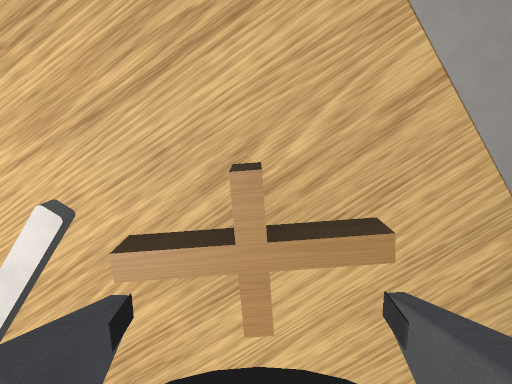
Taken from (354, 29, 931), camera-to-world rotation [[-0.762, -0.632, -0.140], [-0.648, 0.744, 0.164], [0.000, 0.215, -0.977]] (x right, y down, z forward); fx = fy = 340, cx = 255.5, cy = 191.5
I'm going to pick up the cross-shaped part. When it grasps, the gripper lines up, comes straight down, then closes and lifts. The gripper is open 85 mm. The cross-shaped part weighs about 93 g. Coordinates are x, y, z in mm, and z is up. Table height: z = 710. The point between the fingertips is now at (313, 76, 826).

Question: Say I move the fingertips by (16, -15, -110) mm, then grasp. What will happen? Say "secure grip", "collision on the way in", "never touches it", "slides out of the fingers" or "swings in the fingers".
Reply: secure grip
